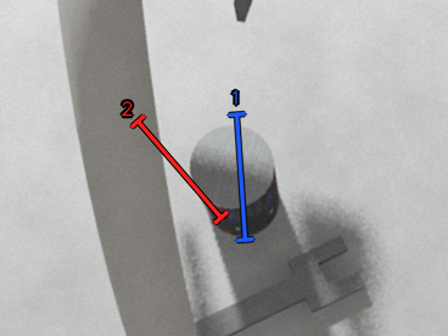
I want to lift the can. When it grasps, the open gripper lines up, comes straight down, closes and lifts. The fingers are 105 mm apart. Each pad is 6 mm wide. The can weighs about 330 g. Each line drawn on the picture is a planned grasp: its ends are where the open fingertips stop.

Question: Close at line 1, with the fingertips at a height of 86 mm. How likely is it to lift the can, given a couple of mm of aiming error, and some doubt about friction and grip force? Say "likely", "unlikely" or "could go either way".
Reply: likely
